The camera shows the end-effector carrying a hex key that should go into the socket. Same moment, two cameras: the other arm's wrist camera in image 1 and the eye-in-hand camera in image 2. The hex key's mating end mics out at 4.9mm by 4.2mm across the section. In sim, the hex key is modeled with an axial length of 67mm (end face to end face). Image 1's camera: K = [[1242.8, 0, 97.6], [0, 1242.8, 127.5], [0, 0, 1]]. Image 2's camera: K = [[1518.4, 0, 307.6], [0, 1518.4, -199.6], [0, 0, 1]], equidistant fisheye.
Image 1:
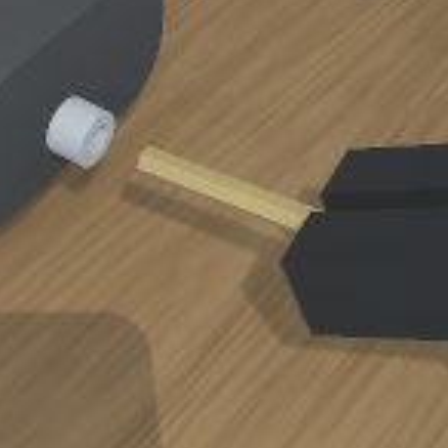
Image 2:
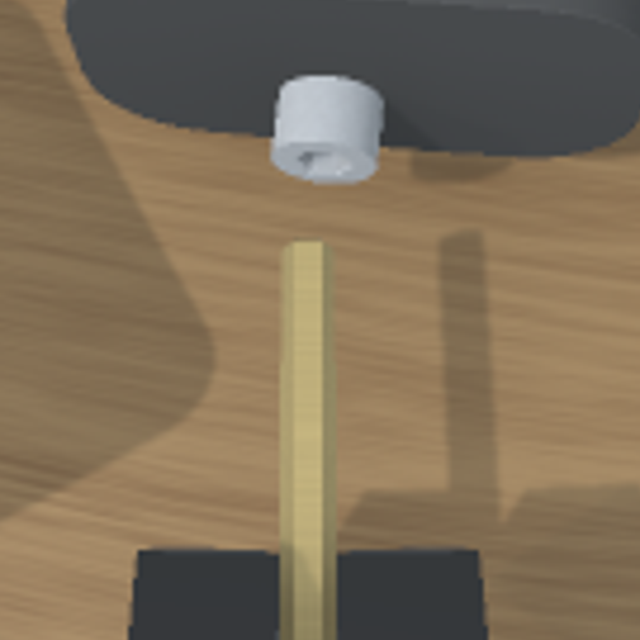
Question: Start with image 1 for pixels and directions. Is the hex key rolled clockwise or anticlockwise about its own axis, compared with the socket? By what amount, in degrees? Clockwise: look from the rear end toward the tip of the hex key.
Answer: Unclear from this view: probably between 20 degrees clockwise and 9 degrees anticlockwise. A closer look or another angle would help.
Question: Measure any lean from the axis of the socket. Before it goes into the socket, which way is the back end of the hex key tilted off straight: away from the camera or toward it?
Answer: The back end is tilted 4° away from the camera.
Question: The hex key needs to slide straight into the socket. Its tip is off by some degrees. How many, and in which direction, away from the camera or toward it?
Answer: 4 degrees, toward the camera.
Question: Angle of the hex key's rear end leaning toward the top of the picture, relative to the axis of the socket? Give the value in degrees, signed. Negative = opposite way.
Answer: 6
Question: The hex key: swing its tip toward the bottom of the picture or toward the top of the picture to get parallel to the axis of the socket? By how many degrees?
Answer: Up, 6 degrees
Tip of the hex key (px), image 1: [141, 158]
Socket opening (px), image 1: [97, 140]
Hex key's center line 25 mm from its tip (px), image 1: [284, 212]
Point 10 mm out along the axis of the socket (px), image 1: [147, 165]
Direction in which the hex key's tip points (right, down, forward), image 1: [-0.88, -0.33, 0.35]
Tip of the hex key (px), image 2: [308, 246]
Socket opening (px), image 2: [323, 162]
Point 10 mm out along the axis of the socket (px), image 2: [311, 260]
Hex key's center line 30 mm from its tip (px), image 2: [308, 565]
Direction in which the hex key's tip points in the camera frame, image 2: [0.00, -0.79, 0.61]
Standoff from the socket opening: 9 mm
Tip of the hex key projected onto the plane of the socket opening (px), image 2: [319, 156]
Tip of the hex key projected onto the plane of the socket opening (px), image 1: [96, 135]
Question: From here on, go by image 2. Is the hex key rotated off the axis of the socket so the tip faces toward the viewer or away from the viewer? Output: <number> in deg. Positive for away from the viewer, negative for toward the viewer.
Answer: 2
